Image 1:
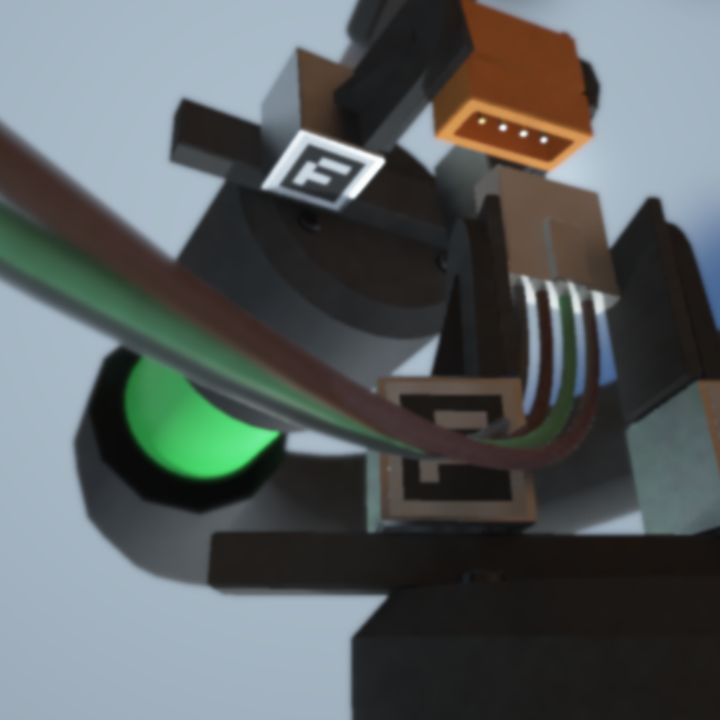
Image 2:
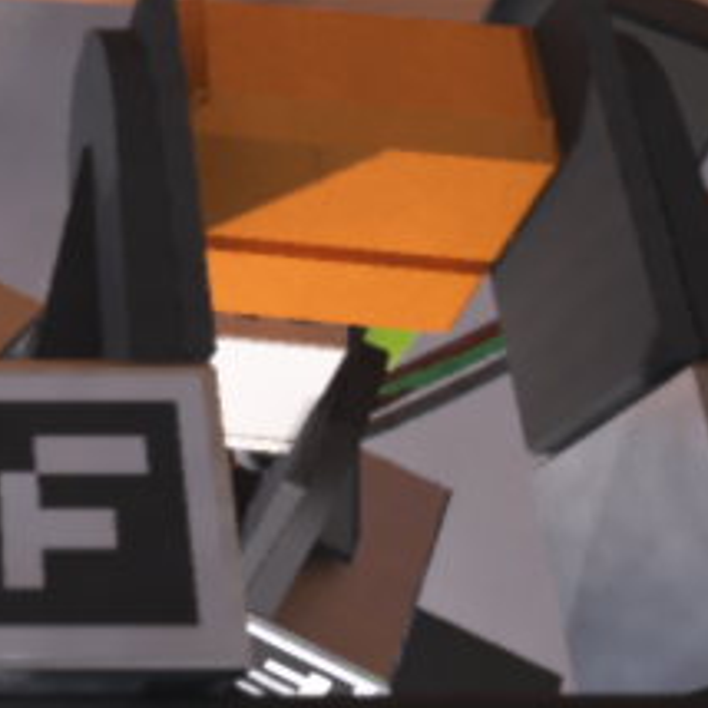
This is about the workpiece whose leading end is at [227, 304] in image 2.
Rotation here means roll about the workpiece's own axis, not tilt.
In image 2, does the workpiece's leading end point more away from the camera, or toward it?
toward
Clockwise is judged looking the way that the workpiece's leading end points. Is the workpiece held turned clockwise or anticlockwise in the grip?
clockwise
